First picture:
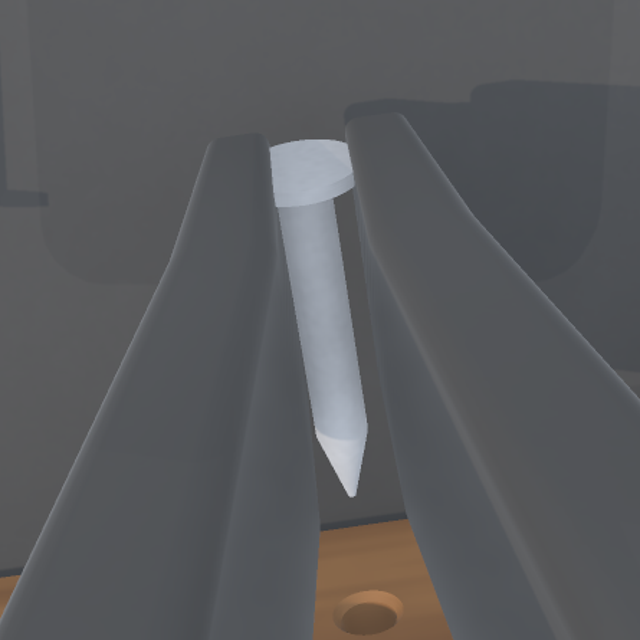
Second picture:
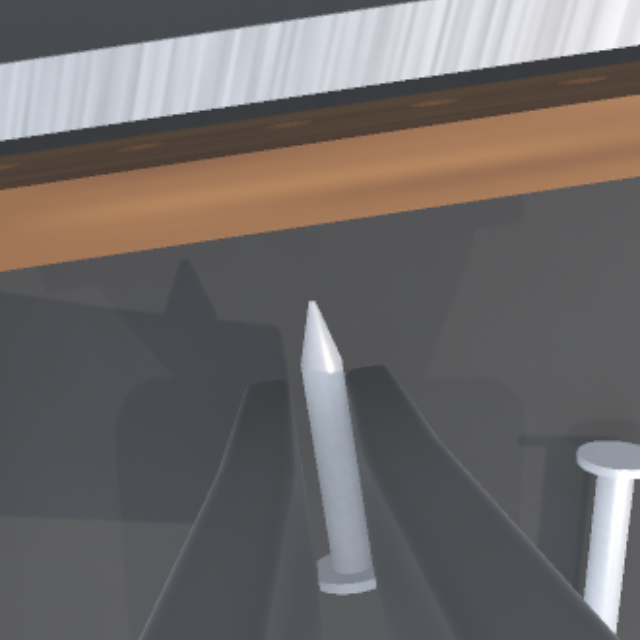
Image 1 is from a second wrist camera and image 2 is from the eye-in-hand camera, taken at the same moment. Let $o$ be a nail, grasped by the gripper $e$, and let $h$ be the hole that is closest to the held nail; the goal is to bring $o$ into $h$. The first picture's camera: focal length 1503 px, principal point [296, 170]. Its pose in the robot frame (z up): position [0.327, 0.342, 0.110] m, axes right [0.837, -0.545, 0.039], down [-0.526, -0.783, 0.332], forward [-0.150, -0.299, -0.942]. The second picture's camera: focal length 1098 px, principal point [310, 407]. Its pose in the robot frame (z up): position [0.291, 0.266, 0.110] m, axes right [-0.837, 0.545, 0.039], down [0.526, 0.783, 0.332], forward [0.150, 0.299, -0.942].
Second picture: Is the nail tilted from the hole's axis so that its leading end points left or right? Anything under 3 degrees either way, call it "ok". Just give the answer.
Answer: ok

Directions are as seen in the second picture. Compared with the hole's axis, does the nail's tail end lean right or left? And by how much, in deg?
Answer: Right, 1 degree

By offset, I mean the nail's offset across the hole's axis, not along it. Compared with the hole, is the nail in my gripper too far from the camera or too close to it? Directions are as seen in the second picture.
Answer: It's too far from the camera.

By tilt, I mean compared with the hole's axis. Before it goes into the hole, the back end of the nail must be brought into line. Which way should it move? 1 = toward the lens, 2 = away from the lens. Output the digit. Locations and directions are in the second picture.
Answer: 2
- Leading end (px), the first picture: [352, 494]
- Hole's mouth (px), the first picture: [368, 612]
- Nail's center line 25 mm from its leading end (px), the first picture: [303, 192]
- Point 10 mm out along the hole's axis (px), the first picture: [351, 499]
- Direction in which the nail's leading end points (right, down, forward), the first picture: [0.15, 0.90, 0.41]
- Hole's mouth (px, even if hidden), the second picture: [297, 191]
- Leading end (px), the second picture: [311, 301]
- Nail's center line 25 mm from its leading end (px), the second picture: [351, 555]
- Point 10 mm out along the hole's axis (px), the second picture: [313, 302]
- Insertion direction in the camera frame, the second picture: [-0.14, -0.93, -0.33]
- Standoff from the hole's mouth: 10 mm
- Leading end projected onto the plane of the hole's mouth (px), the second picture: [295, 190]
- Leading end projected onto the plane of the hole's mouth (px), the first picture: [368, 607]

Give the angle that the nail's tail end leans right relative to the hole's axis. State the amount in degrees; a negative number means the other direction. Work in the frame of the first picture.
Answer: -1
